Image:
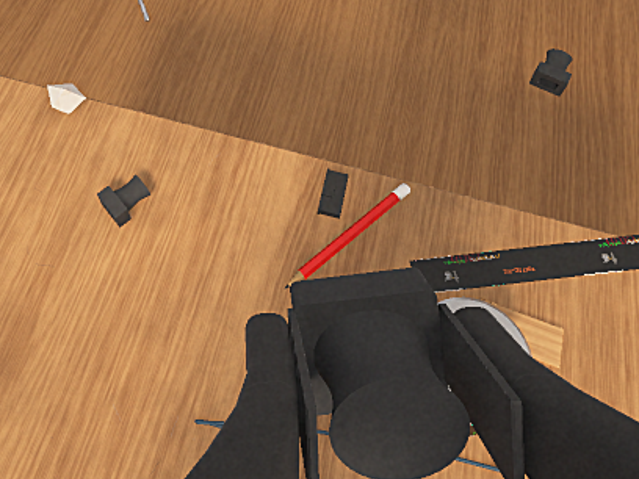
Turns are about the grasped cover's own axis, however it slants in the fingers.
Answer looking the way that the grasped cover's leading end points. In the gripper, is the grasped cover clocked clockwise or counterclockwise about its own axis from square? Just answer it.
counterclockwise
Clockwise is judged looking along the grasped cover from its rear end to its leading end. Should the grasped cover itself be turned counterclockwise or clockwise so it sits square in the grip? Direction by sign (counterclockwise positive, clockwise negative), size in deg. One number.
-5
